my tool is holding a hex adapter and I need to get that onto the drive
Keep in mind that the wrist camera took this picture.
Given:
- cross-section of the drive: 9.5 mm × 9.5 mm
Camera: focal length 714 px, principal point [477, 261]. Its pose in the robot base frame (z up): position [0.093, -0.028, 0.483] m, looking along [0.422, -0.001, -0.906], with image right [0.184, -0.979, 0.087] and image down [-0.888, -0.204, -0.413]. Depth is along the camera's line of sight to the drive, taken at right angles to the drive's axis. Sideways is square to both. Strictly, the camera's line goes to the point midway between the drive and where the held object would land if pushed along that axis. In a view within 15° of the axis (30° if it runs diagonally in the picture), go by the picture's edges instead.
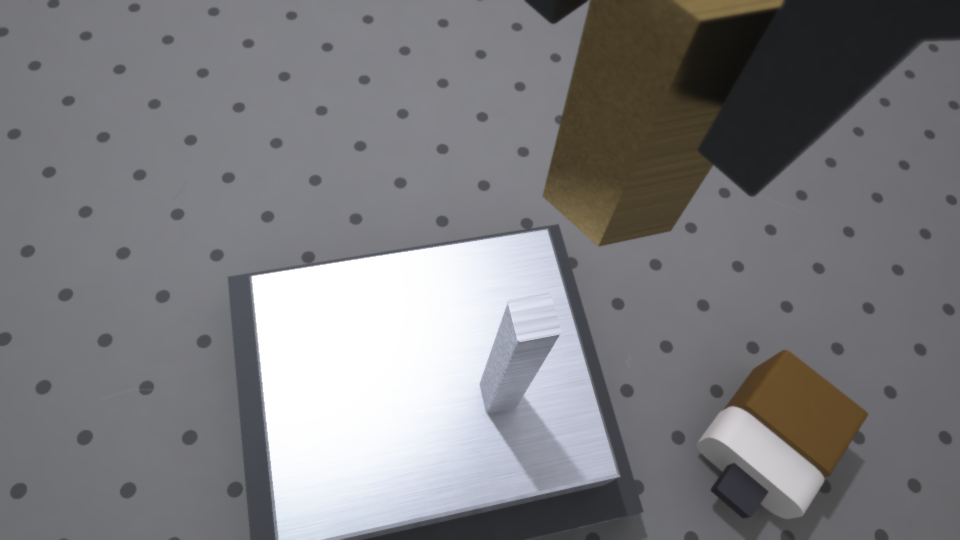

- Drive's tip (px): [534, 316]
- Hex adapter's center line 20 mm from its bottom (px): [650, 94]
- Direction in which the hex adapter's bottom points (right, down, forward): [-0.04, 0.40, 0.92]
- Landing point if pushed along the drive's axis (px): [545, 317]
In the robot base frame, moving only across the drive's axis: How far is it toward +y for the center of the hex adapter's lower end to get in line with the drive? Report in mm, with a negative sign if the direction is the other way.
2.3
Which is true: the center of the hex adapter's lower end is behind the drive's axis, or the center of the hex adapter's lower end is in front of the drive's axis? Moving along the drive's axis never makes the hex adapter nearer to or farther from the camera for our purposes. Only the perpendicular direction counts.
Behind
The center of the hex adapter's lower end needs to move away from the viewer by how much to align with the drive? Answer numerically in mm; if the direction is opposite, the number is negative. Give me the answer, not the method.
-1.0
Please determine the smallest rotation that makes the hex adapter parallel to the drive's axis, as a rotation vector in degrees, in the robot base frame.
[3, 1, 0]
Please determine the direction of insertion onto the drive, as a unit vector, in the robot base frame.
[0.00, 0.00, -1.00]
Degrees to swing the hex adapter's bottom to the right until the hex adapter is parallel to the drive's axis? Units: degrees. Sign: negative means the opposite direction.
-2
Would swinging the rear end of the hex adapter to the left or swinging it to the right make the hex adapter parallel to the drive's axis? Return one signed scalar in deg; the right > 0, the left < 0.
2
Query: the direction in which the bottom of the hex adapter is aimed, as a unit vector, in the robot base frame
[0.02, -0.05, -1.00]
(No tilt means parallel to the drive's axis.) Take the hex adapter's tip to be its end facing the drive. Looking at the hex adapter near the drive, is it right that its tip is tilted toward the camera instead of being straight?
No
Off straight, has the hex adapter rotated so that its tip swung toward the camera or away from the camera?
Away from the camera
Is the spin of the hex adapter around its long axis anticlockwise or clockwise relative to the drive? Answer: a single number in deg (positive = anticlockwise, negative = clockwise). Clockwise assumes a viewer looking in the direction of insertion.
1
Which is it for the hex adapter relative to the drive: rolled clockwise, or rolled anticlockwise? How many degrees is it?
1° anticlockwise
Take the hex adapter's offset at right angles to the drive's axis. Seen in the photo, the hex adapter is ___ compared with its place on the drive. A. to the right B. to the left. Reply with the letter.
A
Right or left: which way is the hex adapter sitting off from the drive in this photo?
right
